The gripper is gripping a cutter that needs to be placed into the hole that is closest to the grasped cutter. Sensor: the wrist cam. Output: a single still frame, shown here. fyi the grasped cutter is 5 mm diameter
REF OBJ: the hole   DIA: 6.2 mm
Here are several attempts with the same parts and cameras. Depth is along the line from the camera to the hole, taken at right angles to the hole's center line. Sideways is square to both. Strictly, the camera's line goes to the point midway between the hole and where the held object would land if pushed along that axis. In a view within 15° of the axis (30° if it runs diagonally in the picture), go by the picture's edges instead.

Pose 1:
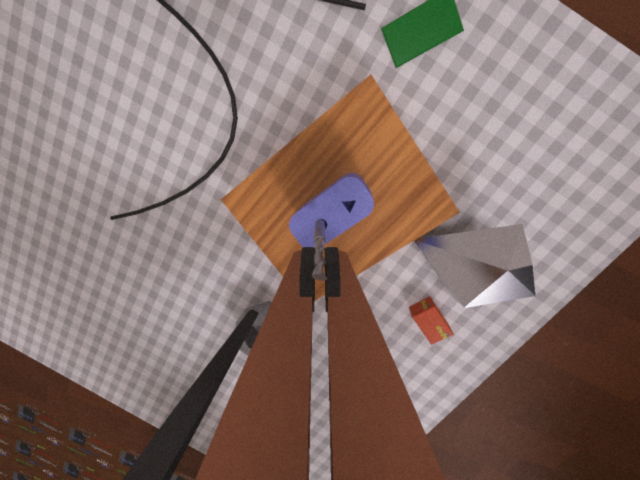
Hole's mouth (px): (321, 224)

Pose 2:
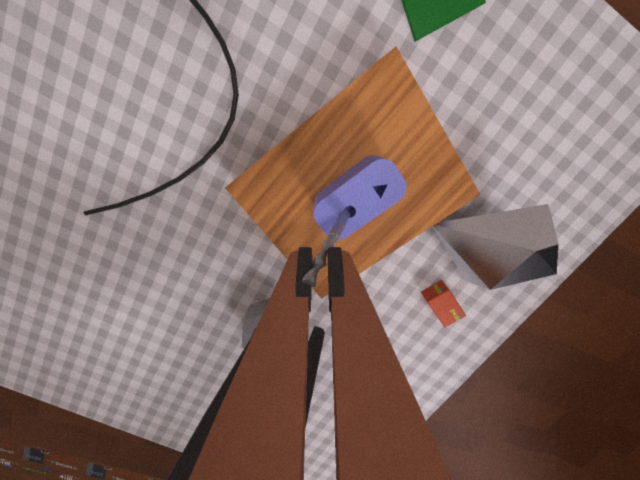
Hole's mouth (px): (349, 211)

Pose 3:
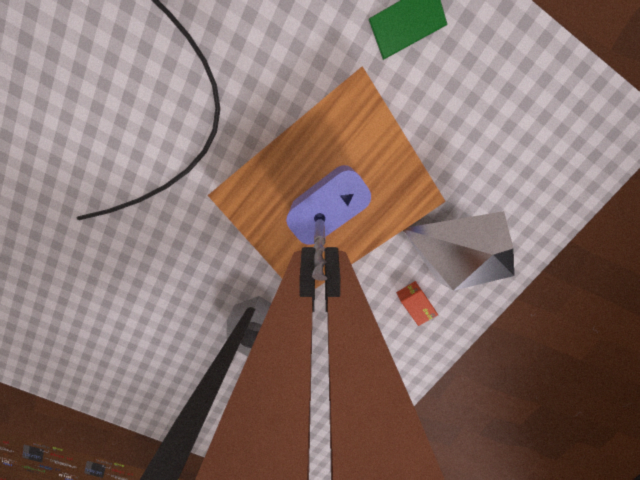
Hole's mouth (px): (319, 218)

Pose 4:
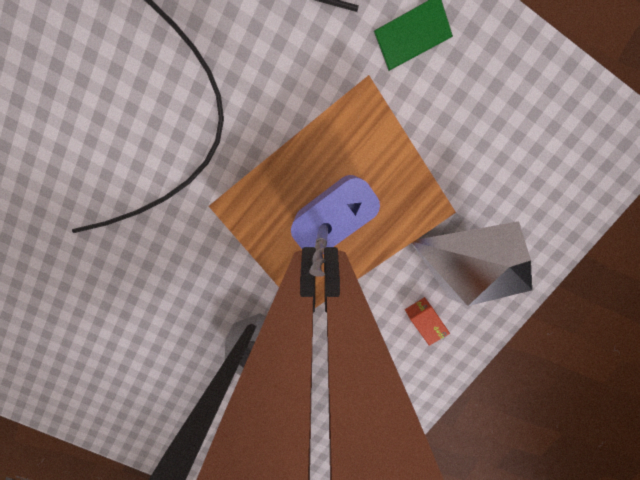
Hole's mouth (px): (325, 228)
